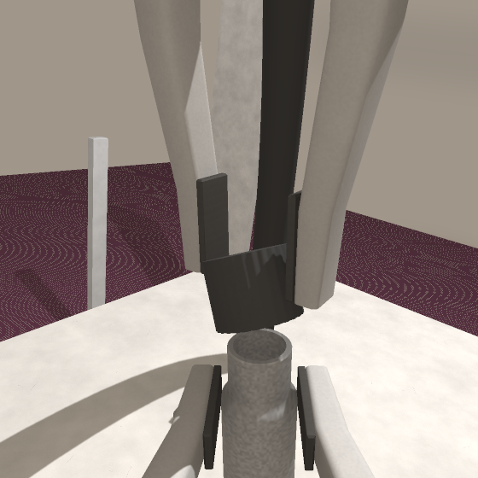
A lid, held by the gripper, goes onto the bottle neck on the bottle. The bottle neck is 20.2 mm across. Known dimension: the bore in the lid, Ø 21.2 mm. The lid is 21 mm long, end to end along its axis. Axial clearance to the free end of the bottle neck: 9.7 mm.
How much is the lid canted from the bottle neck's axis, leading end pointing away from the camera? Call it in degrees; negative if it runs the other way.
-21
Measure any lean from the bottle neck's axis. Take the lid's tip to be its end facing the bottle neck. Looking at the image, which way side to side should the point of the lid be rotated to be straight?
Left
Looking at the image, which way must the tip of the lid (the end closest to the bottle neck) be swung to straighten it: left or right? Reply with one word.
left
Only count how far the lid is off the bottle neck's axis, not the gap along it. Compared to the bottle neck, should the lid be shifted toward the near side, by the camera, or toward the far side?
Toward the far side, 2.0 mm.
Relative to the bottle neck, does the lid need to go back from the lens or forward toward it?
Back from the lens, 2.0 mm.
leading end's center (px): (260, 320)
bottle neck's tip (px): (259, 344)
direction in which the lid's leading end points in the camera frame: [0.21, 0.98, 0.00]
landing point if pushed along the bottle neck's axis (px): (259, 348)
